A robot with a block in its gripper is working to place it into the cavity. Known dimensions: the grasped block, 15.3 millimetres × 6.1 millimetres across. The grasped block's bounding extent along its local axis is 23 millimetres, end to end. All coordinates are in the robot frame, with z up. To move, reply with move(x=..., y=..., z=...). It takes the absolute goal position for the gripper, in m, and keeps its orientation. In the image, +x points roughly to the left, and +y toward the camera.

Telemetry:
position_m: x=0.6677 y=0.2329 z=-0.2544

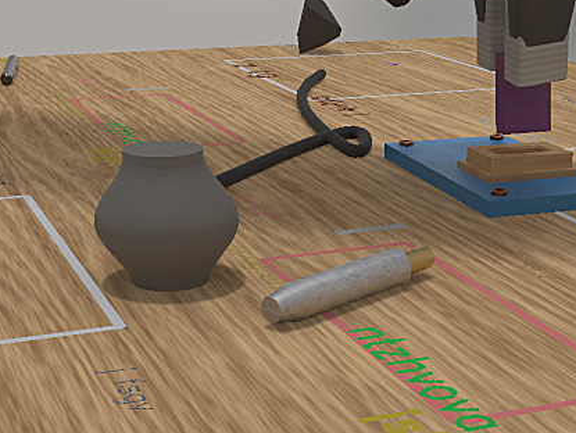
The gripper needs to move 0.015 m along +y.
move(x=0.6677, y=0.2479, z=-0.2544)
